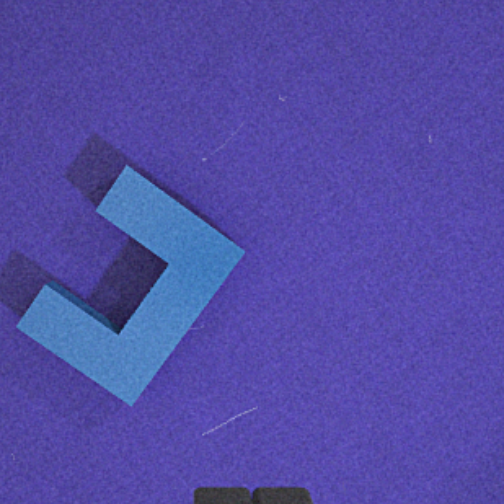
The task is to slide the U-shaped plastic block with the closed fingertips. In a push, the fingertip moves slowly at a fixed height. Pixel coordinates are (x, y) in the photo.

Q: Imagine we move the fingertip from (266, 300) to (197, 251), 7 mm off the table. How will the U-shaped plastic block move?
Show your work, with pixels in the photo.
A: In the photo, it goes mostly left.
The center of mass is at (139, 293).
The push's line passes above the center of mass.
Pushing left, above the center of mass, turns it counterclockwise.
Answer: It slides, and turns counterclockwise by about 25° (seen from above).
